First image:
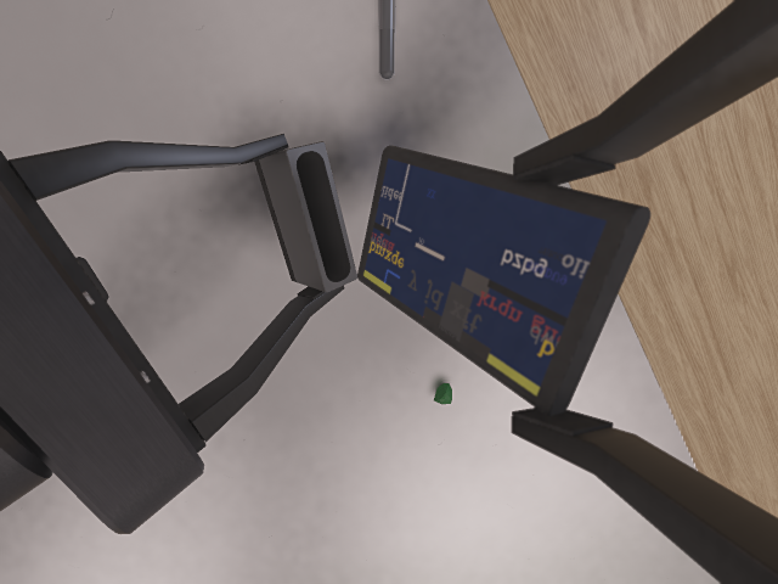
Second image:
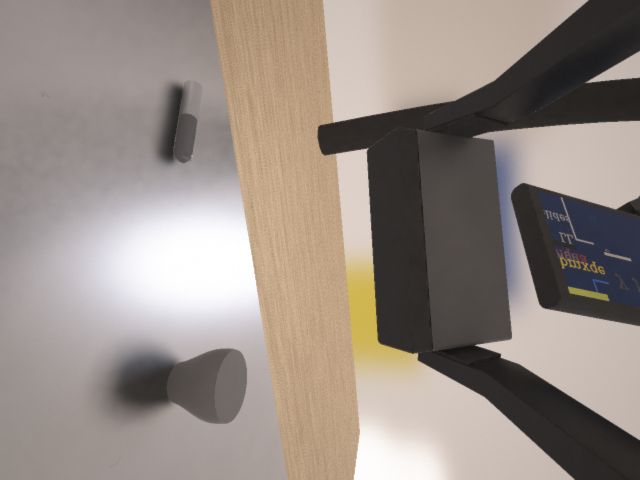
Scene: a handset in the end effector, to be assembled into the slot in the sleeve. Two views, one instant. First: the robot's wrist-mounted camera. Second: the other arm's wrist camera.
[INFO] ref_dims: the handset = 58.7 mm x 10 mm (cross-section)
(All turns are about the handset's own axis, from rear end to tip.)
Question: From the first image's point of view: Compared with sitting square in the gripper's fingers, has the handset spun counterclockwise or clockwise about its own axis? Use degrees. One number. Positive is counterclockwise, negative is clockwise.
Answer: 2
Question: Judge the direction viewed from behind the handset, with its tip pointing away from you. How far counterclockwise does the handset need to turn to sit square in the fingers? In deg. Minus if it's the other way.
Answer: -2
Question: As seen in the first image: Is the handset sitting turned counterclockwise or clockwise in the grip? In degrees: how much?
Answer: counterclockwise, 2°
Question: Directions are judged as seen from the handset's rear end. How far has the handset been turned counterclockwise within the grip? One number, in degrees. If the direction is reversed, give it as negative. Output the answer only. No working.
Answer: 2
